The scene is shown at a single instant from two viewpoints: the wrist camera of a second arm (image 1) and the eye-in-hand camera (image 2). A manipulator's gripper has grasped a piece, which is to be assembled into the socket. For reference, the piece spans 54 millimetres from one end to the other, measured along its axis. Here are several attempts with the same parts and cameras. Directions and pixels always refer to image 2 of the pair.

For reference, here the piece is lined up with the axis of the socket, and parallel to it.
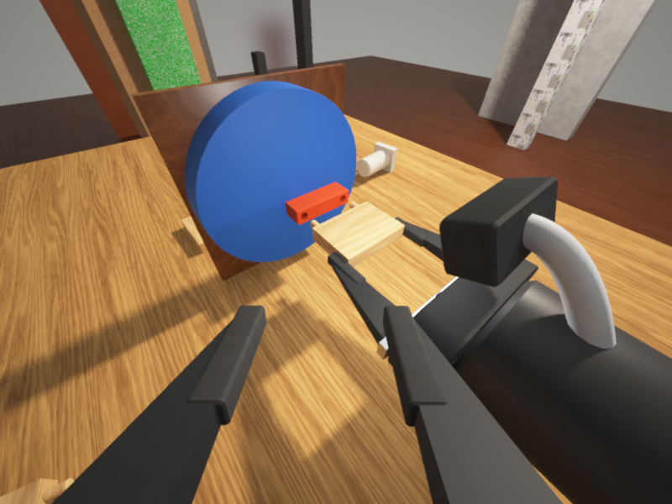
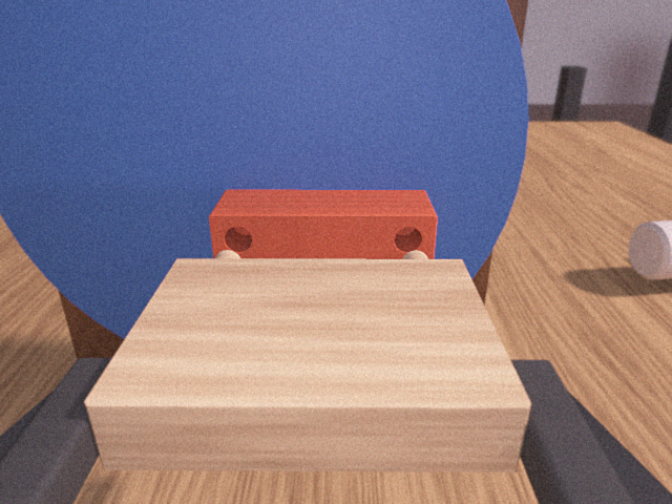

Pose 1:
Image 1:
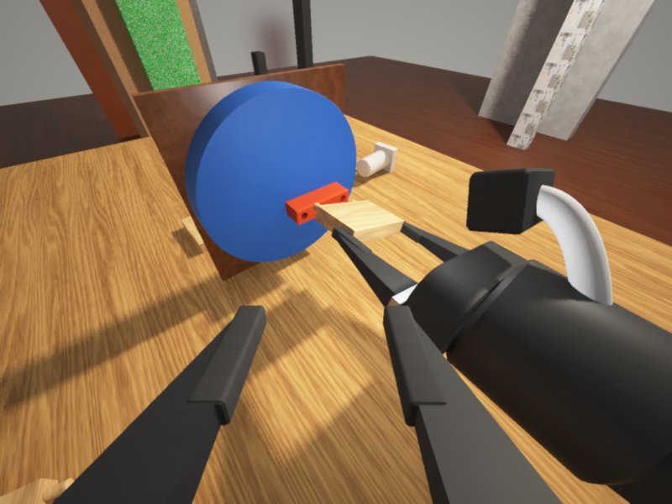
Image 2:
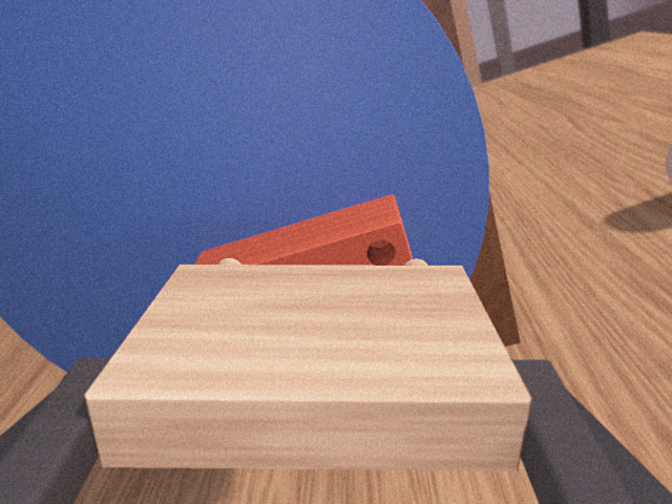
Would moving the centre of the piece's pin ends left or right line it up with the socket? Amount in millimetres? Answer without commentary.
5.9 mm left
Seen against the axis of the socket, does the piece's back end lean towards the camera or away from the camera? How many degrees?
3° towards
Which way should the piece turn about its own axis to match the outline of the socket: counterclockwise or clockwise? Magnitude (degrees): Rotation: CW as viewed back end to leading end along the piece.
18° counterclockwise
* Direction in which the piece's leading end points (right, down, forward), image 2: [0.01, -0.38, 0.92]
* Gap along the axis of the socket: 4.9 mm

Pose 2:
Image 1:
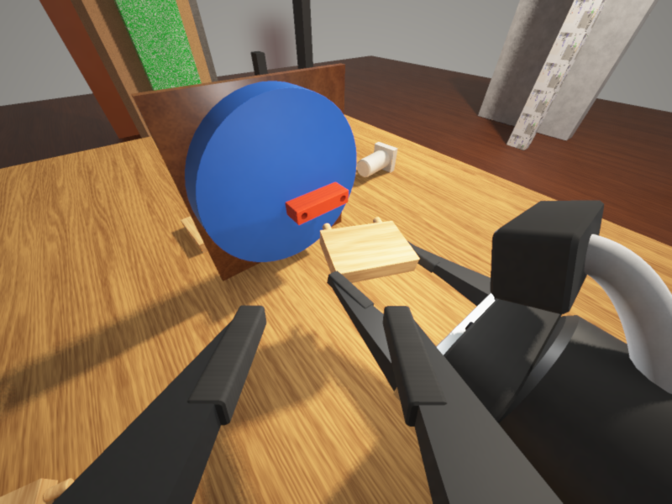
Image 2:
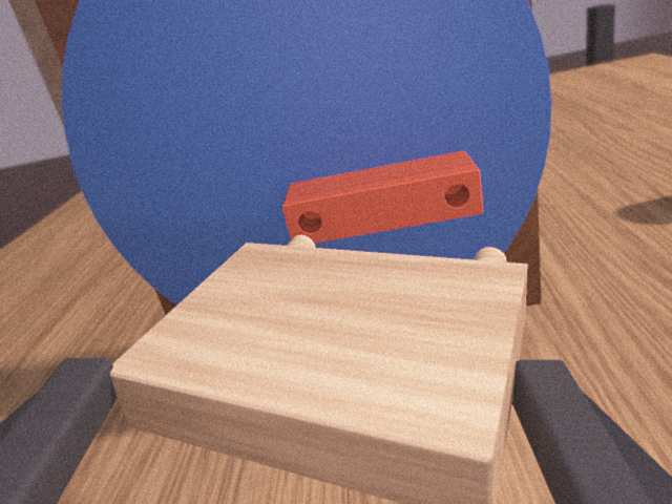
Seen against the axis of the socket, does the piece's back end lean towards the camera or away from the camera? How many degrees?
1° away
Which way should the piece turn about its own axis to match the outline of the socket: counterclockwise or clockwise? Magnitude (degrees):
4° counterclockwise
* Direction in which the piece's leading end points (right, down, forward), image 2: [0.39, -0.49, 0.78]
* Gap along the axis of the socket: 35.9 mm

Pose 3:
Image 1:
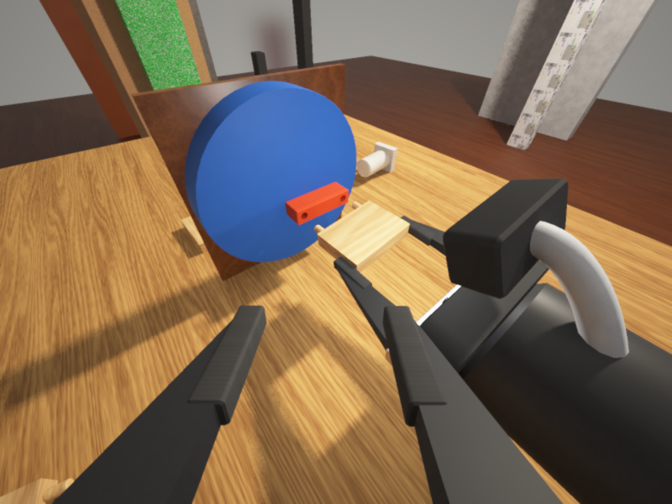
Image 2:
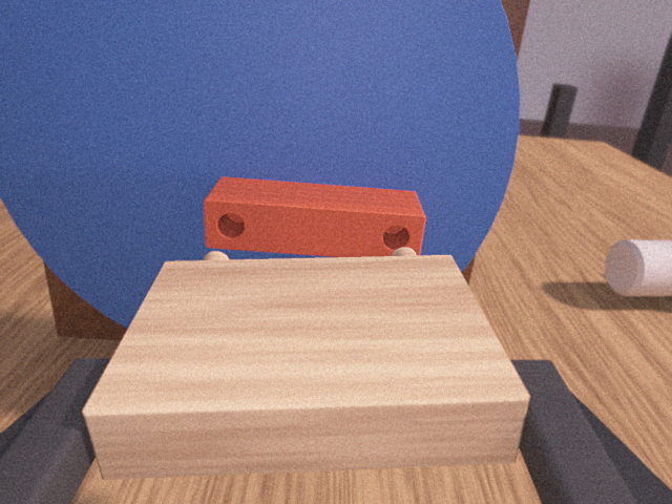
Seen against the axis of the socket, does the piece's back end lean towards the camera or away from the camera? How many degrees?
0°
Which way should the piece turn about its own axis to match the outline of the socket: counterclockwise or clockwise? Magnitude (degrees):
4° clockwise
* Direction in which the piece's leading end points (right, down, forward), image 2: [-0.05, -0.44, 0.90]
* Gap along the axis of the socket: 16.1 mm

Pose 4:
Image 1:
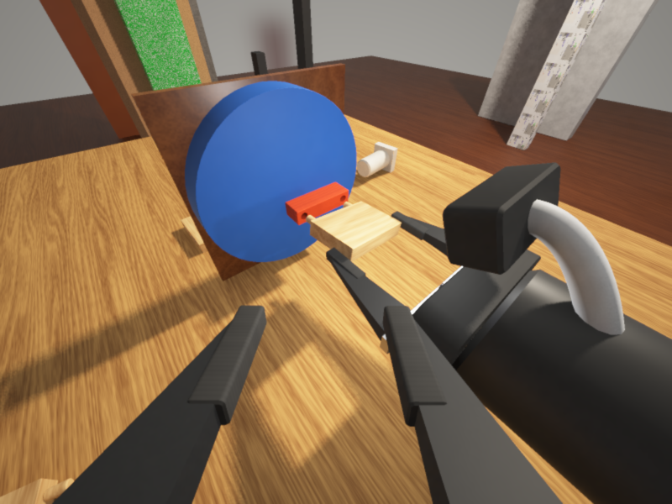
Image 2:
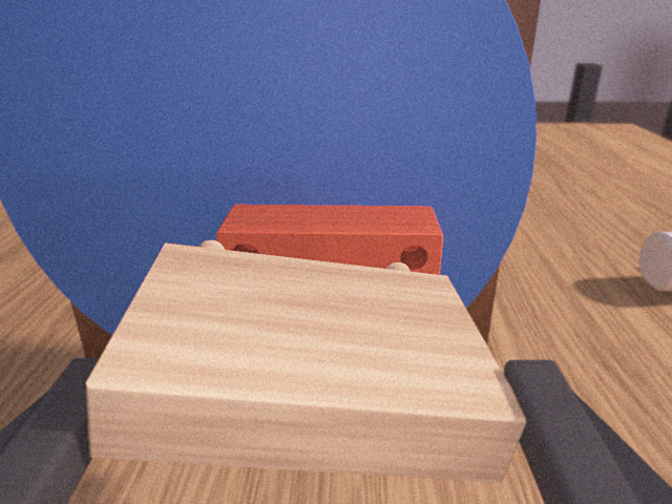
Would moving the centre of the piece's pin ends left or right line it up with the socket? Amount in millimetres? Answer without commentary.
5.3 mm right
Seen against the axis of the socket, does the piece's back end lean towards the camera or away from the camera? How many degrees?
2° towards
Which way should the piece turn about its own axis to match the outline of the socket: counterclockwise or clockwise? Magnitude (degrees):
10° counterclockwise
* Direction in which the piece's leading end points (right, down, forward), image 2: [-0.07, -0.43, 0.90]
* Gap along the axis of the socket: 11.0 mm
